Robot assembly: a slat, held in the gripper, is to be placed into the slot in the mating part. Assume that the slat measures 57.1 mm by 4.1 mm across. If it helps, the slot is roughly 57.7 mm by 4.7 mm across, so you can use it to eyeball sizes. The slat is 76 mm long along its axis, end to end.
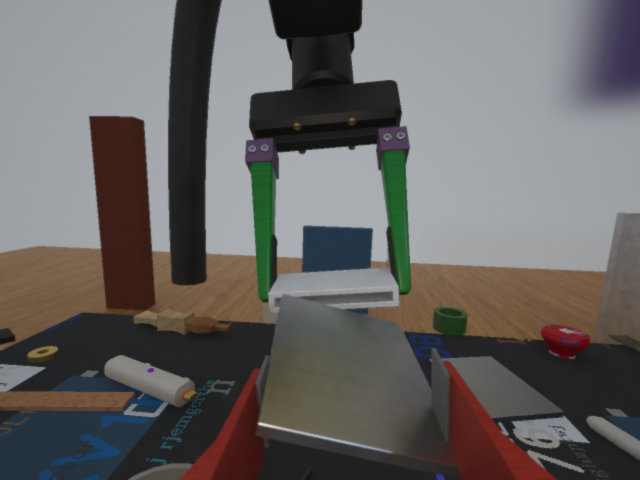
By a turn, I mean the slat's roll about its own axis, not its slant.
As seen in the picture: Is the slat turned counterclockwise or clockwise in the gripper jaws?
Clockwise
